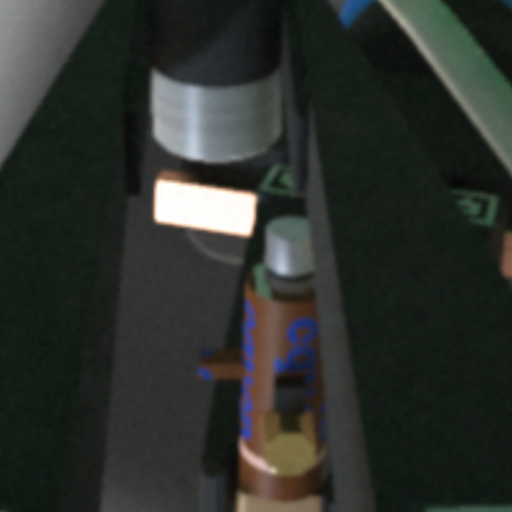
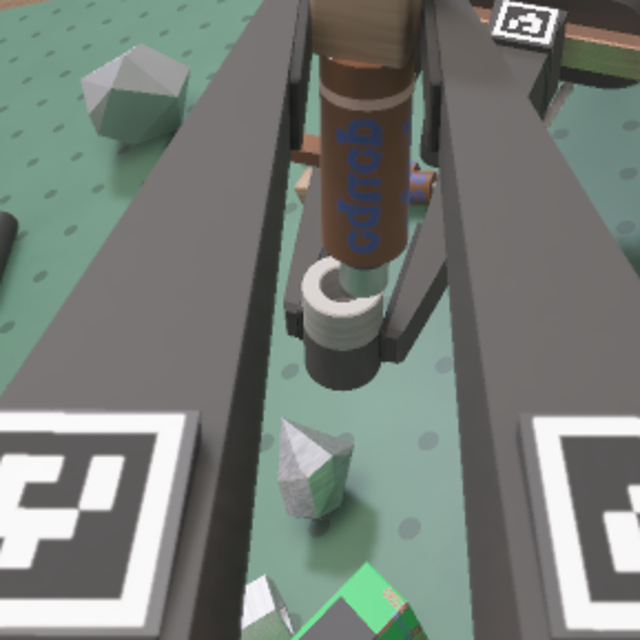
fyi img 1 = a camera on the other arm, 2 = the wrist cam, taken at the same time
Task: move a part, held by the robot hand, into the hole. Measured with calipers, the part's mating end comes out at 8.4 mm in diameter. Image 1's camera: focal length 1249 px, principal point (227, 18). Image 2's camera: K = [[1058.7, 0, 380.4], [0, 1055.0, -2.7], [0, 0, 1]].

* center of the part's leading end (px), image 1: (292, 228)
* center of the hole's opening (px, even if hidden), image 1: (217, 131)
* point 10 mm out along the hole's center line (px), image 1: (217, 196)
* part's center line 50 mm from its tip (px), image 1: (280, 490)
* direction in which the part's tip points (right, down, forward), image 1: [0.03, -0.96, -0.30]
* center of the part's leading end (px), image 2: (364, 281)
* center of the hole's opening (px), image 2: (343, 283)
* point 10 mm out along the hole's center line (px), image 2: (343, 249)
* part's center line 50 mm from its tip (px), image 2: (367, 23)
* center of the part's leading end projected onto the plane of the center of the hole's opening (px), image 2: (362, 394)
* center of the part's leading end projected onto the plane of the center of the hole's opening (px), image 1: (296, 56)

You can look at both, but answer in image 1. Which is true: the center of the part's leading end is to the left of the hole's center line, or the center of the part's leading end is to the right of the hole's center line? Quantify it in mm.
right, 11.1 mm

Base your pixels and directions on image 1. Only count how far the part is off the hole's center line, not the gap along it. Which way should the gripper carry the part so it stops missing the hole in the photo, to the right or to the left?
It should carry it to the left.

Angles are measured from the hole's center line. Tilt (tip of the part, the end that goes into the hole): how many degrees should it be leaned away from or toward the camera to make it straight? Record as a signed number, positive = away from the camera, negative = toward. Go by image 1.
-5°

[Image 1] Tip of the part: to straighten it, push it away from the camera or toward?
Toward

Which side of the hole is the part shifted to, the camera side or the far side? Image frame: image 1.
The far side, 24.8 mm.

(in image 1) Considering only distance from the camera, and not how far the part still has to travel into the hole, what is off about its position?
It is too far from the camera

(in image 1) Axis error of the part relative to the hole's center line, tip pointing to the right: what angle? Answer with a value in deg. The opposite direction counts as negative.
2
